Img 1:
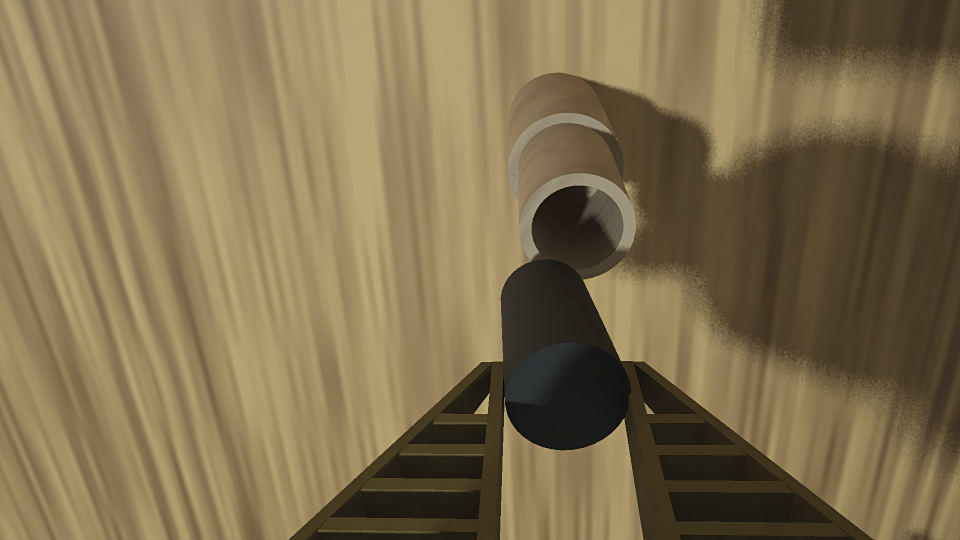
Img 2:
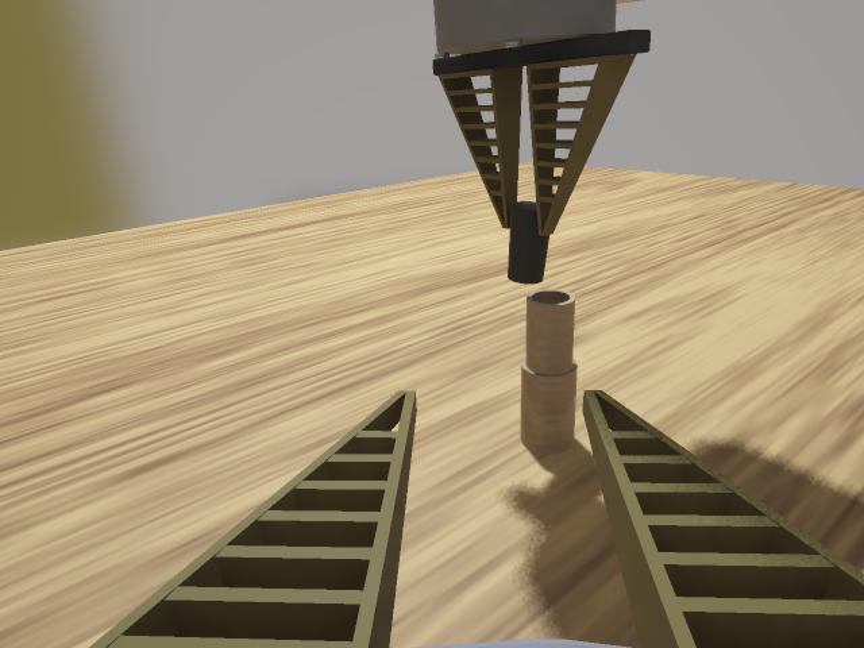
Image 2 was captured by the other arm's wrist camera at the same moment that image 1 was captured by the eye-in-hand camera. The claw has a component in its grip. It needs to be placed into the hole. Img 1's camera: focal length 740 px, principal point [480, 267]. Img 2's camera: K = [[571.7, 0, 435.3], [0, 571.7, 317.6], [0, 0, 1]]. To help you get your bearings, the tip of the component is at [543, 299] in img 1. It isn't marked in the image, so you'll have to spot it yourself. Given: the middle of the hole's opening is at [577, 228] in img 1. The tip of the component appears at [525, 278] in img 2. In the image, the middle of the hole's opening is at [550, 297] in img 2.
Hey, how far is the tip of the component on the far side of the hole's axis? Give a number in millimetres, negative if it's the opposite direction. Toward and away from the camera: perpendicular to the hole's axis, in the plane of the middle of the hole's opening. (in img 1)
7.7

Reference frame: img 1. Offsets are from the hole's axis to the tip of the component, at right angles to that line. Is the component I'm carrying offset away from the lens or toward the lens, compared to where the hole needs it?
It's offset away from the lens.

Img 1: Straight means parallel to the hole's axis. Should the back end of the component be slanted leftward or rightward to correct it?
It should be slanted leftward.

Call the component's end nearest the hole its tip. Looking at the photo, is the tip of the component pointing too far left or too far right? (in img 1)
It's pointing too far left.

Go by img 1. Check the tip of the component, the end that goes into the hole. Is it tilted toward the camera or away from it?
Away from it

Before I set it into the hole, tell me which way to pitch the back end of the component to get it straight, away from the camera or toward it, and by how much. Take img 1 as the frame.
Away from the camera by 3°

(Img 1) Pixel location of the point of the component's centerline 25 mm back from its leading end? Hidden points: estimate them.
[564, 381]

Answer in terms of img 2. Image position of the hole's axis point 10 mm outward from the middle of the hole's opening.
[551, 273]

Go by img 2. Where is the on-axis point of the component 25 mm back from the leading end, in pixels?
[531, 215]

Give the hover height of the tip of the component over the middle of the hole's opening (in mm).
8.6 mm

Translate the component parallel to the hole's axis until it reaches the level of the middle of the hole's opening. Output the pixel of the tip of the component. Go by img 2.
[525, 298]

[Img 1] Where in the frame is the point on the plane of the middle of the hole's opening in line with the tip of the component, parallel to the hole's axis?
[541, 274]
